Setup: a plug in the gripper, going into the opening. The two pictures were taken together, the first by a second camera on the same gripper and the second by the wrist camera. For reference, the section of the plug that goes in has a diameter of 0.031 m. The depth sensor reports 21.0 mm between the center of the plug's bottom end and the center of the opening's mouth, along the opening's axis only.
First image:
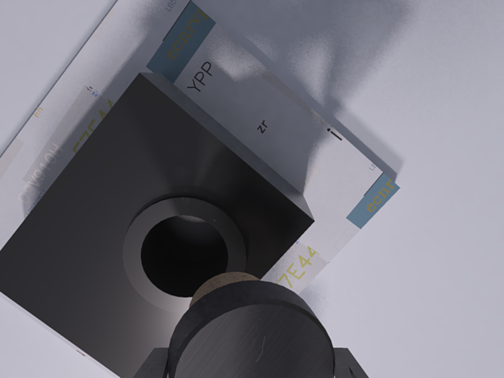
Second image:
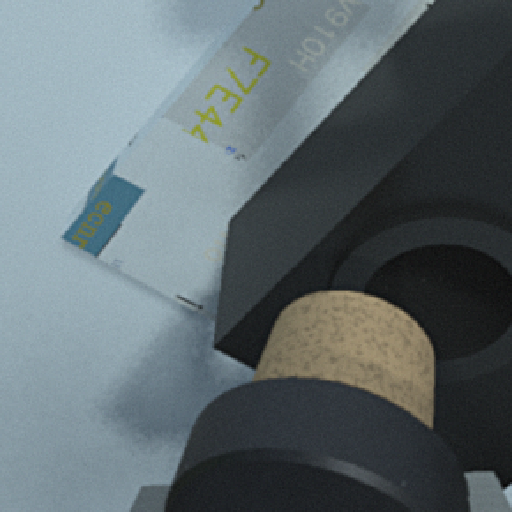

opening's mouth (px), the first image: (184, 257)
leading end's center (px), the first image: (231, 313)
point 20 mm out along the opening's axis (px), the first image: (176, 280)
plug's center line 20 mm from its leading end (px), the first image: (243, 345)
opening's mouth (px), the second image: (439, 304)
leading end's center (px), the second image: (352, 352)
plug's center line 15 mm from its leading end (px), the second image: (336, 427)
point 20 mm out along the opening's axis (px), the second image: (452, 388)
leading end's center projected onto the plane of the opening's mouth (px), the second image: (348, 266)
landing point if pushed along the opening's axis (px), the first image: (233, 285)

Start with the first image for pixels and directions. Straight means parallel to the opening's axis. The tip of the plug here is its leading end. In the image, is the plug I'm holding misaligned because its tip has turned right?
No

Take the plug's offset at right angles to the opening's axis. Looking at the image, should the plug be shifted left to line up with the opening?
Yes

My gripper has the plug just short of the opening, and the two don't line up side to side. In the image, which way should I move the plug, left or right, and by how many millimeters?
Left, 19.6 mm

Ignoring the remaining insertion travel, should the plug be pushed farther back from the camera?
No.

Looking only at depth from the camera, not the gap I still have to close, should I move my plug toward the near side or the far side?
Toward the near side.

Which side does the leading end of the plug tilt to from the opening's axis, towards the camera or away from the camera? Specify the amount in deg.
3 degrees away

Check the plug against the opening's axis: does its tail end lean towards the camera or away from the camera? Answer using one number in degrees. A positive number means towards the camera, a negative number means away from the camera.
3

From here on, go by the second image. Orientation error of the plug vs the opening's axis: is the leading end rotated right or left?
right

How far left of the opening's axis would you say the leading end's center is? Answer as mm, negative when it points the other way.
17.0

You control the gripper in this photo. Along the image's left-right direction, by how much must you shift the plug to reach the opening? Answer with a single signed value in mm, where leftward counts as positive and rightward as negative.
-17.0 mm
